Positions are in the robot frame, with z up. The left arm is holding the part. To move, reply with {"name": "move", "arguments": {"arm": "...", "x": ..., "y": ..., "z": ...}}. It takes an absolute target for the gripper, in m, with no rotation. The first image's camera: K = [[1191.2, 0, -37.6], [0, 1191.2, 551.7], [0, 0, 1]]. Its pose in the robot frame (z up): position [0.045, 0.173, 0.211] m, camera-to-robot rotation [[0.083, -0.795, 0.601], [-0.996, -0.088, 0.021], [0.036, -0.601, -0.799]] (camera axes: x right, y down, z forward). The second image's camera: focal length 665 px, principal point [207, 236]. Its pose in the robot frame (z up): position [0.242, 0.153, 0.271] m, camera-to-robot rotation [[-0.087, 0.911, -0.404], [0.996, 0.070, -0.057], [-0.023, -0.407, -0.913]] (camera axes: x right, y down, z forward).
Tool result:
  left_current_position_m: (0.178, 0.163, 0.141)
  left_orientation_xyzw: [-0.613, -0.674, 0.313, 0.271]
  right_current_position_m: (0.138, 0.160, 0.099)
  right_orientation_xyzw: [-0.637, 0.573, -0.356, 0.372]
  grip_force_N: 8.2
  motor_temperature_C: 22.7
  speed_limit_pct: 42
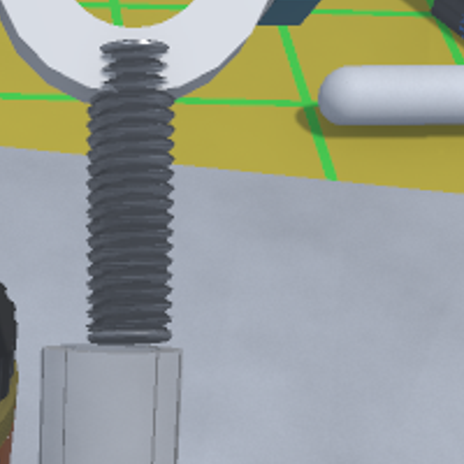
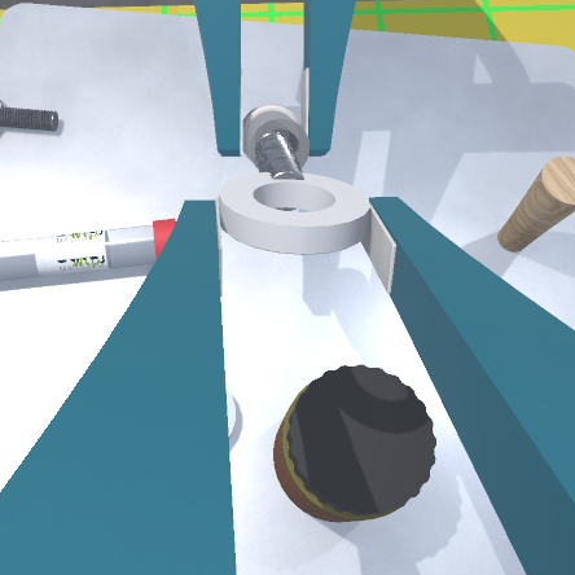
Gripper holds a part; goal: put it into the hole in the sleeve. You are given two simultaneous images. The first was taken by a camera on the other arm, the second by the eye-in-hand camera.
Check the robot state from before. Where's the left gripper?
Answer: (0.178, 0.163, 0.141)

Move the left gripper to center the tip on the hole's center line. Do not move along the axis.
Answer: {"name": "move", "arguments": {"arm": "left", "x": 0.178, "y": 0.165, "z": 0.141}}
